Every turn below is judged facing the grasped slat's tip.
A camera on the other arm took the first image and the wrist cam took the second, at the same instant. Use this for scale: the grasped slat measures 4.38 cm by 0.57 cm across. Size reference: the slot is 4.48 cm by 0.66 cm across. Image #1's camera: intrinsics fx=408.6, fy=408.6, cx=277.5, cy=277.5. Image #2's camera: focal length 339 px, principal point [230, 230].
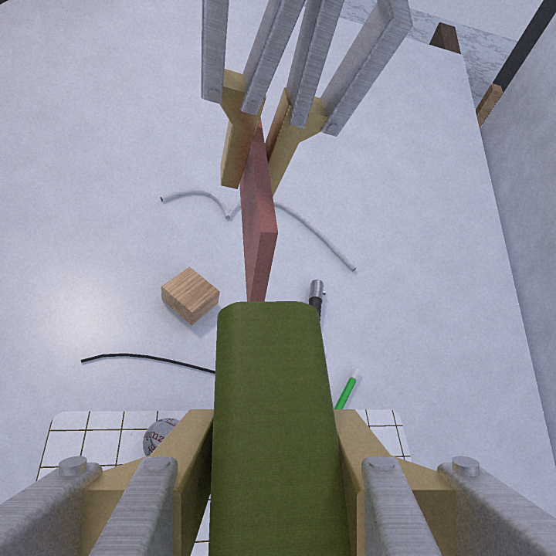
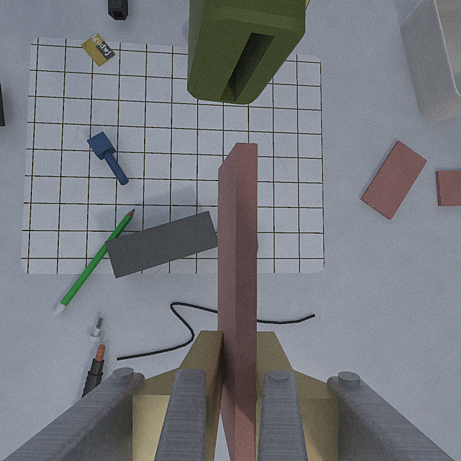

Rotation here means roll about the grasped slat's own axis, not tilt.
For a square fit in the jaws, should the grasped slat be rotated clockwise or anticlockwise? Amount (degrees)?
Clockwise, 10.3°
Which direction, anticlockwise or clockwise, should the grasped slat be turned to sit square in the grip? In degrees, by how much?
Clockwise, 10.3°
